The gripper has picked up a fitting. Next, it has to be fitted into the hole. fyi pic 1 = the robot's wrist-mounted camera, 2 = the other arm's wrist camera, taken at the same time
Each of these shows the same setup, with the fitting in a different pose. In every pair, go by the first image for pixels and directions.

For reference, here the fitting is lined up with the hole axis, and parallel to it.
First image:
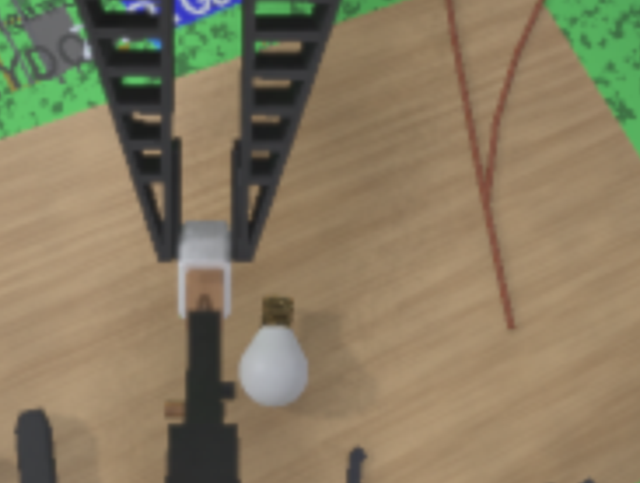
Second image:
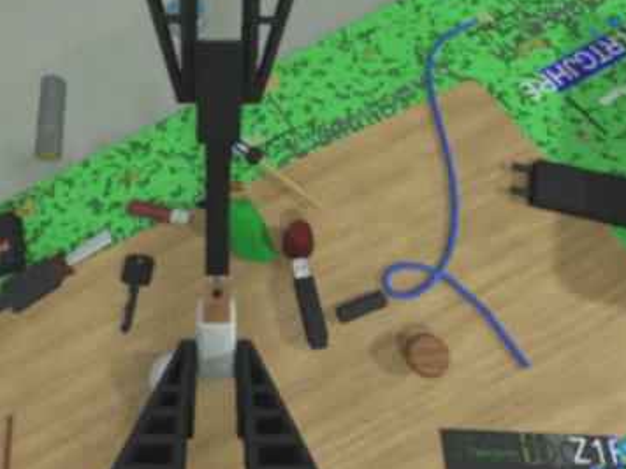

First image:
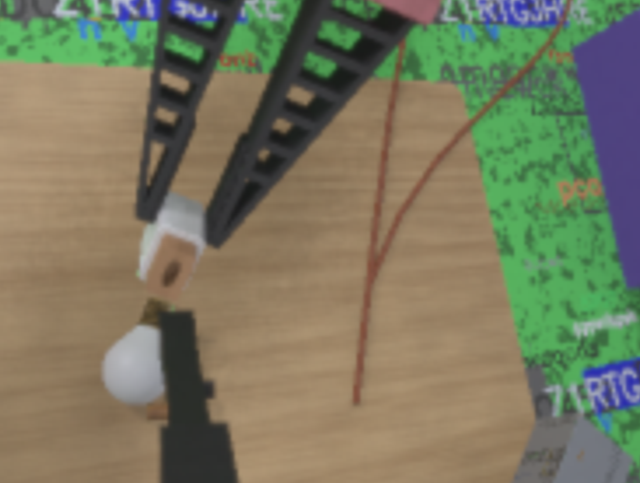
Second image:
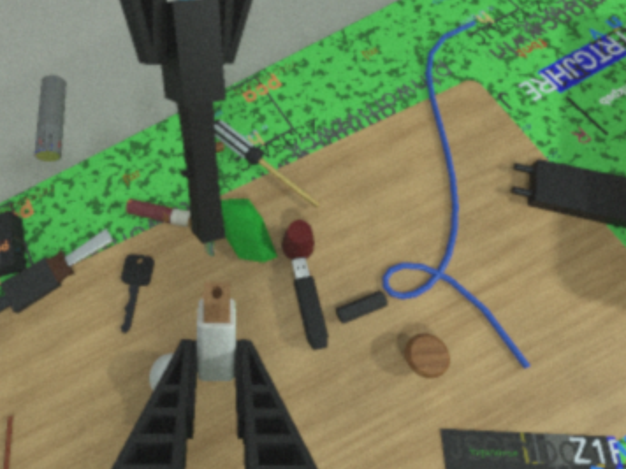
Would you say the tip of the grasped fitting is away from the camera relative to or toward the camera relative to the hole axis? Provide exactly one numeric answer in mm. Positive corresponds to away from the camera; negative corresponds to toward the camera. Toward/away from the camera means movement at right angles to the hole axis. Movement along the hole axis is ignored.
2.8
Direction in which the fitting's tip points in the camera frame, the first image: [-0.13, -0.43, 0.89]
